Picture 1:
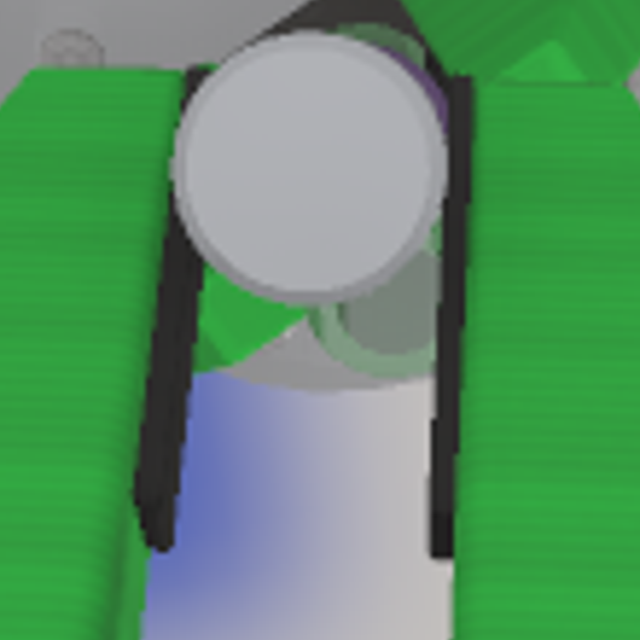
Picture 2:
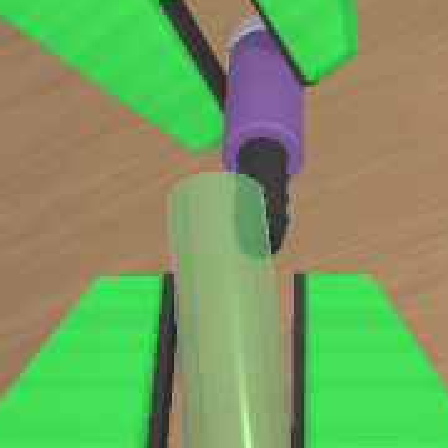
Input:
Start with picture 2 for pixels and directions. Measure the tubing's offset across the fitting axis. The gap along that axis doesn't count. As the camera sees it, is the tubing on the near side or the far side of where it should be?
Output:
the near side
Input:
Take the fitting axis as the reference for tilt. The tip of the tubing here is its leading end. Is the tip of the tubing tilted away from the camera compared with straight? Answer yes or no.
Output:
no
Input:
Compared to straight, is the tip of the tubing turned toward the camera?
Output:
Yes
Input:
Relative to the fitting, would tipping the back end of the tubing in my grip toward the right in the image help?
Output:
No
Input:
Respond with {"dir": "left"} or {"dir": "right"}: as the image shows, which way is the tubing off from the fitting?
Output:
{"dir": "left"}
